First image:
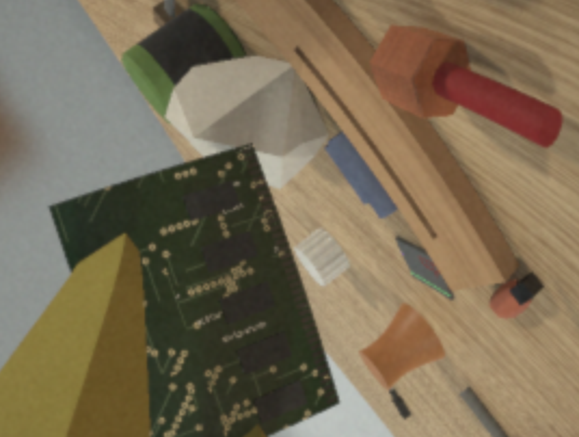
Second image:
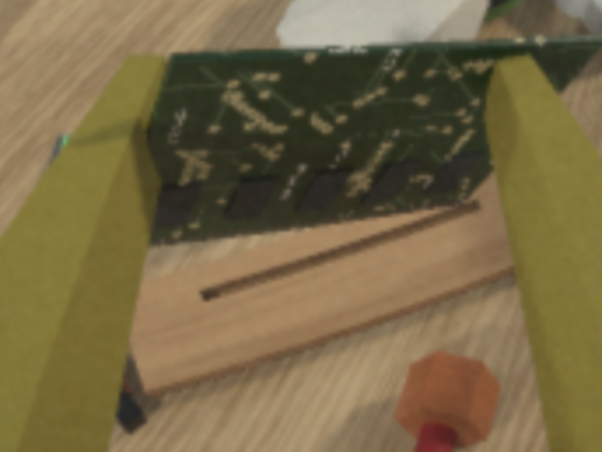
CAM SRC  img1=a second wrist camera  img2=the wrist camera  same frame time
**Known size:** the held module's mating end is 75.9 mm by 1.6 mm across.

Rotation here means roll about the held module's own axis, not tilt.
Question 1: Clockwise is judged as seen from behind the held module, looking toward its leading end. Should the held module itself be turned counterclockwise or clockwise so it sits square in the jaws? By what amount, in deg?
19° clockwise

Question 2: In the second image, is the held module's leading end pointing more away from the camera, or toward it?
Away

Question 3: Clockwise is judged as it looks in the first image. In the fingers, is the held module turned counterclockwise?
Yes
